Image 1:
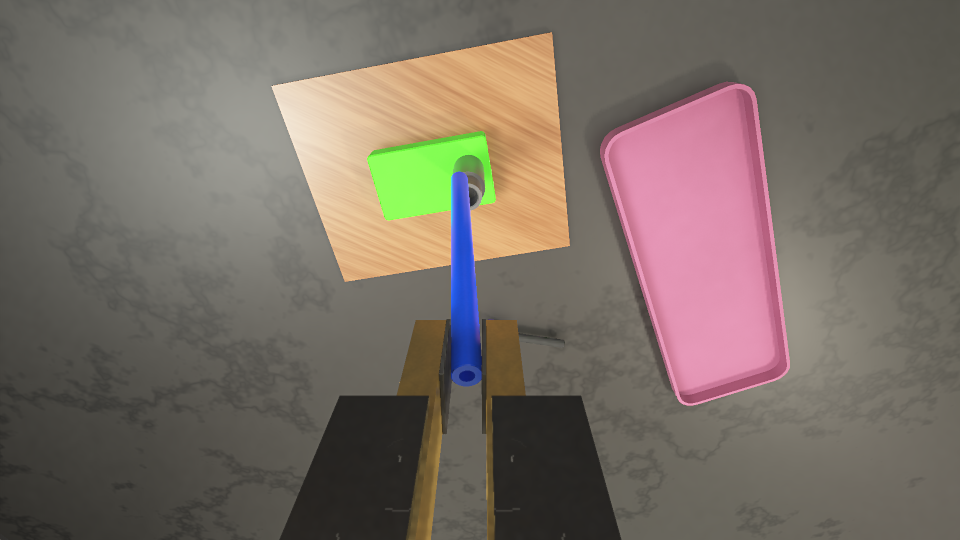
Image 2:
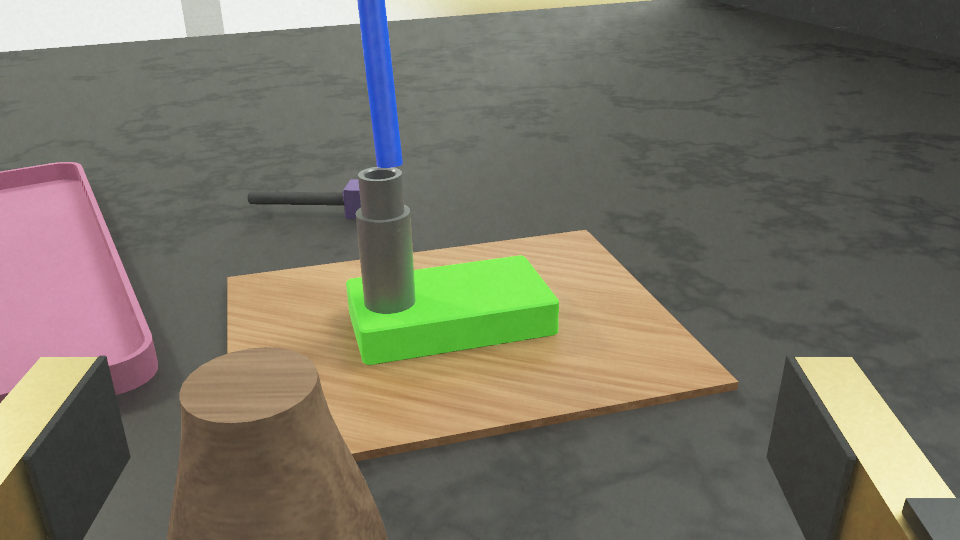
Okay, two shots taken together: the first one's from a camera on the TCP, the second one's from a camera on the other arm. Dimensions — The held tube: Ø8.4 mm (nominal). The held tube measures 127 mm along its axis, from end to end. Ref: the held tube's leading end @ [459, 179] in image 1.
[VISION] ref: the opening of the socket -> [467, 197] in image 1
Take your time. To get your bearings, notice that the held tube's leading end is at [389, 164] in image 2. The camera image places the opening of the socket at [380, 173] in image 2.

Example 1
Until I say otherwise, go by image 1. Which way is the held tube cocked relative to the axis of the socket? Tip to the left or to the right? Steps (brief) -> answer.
Tip at [459, 179]
50 mm back along its center line: [461, 229]
If it were straight, that would be at [455, 218]
The difference has a component of 6.5 px to the right
At about 2.52 px/mm, that's 6.5 / 2.52 = 2.6 mm
Its rear end leans asin(2.6 / 50) = 3° that way, so its tip points to the left
=> Left
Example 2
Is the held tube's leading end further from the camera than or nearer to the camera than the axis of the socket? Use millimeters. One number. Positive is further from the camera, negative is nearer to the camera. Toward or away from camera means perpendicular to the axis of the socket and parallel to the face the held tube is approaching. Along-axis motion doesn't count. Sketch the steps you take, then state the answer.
Image 1: tip at [459, 179], socket at [467, 197]
Image 2: tip at [389, 164], socket at [380, 173]
Let g be the gap along the axis, d the offset away from image 1's camera, and s the offset to the right in image 1
s ≈ -4.8 mm
In image 1 it looks -8.4 mm out along the axis: 0.33 g + 0.94 d + 0.03 s = -8.4
In image 2 it looks 2.6 mm out along the axis: 0.94 g + 0.33 d + 0.04 s = 2.6
Solving: g = 6.9 mm, d = -11.2 mm
=> -11.2
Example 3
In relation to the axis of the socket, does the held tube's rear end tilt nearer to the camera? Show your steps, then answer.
Tip at [459, 179]
50 mm back along its center line: [461, 229]
If it were straight, that would be at [455, 218]
The difference has a component of 11.1 px further from the camera
At about 2.33 px/mm, that's 11.1 / 2.33 = 4.8 mm
Its rear end leans asin(4.8 / 50) = 6° that way, so its tip points nearer to the camera
=> No
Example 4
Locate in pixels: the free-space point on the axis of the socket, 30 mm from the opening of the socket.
[466, 219]
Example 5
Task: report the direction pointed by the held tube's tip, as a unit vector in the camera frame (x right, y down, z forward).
[-0.06, -0.57, 0.82]
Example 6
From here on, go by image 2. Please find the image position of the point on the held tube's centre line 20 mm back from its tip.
[382, 103]
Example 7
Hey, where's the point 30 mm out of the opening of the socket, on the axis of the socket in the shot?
[373, 86]
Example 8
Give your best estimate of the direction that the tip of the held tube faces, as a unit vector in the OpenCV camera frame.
[0.07, 0.93, 0.35]
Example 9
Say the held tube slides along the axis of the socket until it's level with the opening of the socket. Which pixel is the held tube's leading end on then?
[391, 184]
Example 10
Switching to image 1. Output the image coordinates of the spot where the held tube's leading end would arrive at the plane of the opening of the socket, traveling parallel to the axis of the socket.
[459, 175]
